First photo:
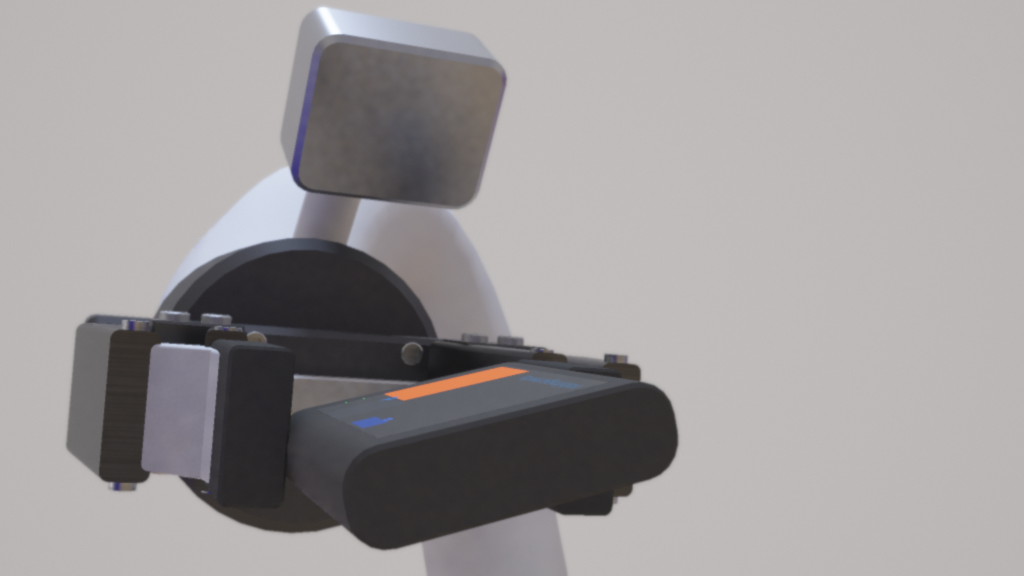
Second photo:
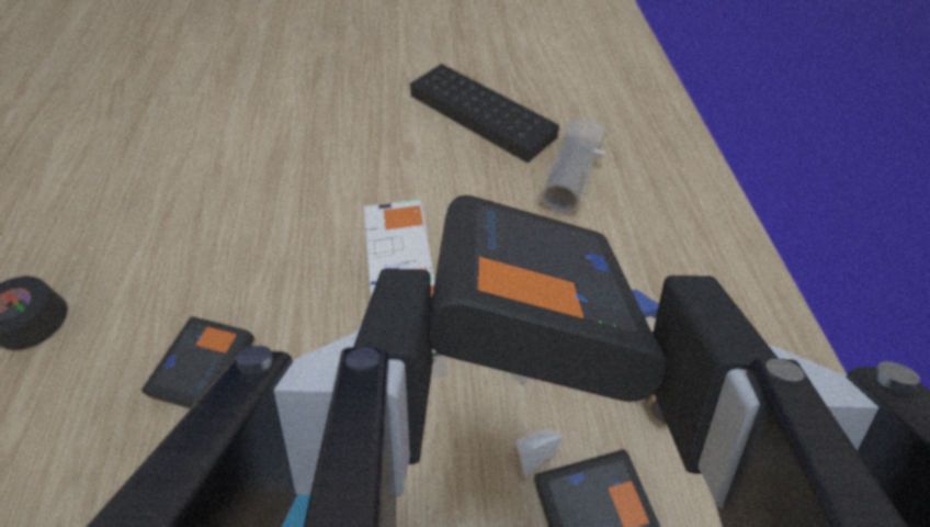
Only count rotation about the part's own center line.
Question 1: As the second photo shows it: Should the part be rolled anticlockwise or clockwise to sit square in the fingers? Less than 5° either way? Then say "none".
anticlockwise
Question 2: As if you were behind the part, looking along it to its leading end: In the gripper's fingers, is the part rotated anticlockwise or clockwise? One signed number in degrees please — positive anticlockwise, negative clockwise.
-15.8
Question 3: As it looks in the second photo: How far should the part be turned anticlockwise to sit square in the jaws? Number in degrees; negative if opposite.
+15.8
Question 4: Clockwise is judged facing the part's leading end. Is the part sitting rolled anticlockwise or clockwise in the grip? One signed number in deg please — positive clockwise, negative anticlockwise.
-15.8
